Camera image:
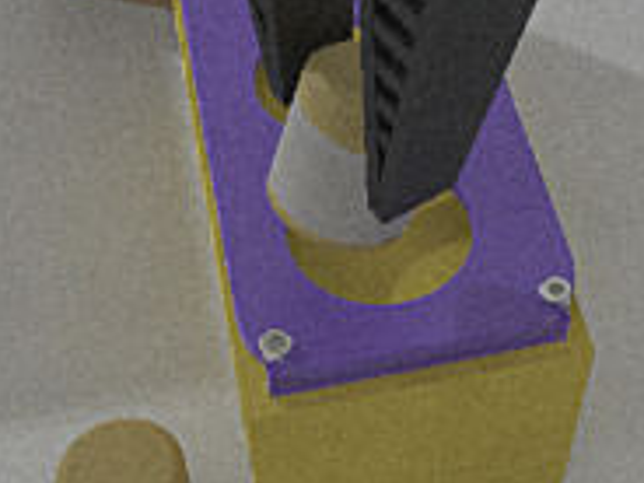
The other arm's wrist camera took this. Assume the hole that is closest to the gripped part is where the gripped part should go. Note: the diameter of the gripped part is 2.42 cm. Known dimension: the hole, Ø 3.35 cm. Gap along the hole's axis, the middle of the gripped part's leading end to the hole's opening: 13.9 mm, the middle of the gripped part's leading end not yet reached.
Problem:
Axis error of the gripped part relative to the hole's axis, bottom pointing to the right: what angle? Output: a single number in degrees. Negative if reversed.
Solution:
-16
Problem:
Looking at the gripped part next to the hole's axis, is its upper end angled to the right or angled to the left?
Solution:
right
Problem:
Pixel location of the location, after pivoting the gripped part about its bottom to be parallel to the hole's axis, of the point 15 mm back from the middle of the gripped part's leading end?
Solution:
[333, 149]
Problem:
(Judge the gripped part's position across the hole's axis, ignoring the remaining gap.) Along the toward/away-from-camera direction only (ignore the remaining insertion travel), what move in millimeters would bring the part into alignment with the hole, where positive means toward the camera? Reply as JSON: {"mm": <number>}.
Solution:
{"mm": -7}
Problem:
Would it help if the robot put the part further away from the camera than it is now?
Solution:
Yes
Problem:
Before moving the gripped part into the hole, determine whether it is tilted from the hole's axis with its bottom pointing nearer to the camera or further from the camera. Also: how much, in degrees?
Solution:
nearer, 9°
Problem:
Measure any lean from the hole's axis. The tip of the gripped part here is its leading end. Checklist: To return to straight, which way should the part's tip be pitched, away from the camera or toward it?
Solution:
The tip should be pitched 9° away from the camera.
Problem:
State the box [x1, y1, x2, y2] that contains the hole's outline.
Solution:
[285, 153, 473, 304]
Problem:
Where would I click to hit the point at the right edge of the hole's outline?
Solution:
[473, 224]
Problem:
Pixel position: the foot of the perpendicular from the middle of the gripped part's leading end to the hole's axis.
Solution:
[380, 176]
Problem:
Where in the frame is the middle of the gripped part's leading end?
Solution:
[335, 207]
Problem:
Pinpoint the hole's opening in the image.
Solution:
[380, 225]
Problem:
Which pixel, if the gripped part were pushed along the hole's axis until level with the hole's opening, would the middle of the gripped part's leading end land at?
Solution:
[337, 256]
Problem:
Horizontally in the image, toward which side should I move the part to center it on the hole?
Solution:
The right.
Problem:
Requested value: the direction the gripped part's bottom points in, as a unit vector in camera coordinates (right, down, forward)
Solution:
[-0.32, 0.74, 0.59]
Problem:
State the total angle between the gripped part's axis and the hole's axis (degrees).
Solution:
19°
